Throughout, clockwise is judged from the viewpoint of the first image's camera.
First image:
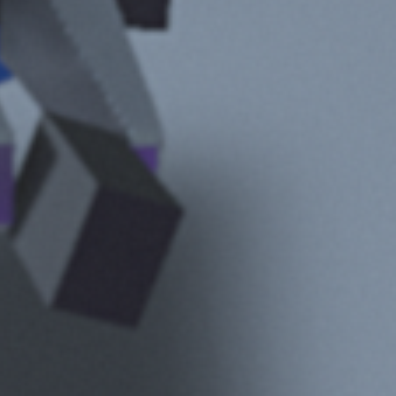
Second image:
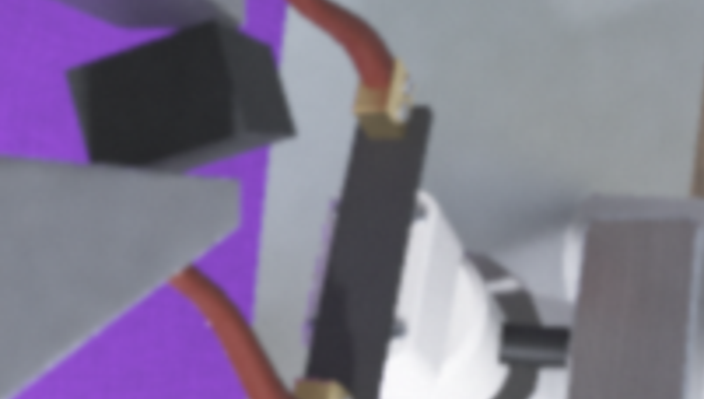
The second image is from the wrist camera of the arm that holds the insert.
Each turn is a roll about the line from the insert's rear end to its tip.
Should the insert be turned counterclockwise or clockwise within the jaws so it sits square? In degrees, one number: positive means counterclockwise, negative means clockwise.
17
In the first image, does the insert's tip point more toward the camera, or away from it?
Toward
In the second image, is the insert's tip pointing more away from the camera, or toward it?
Away
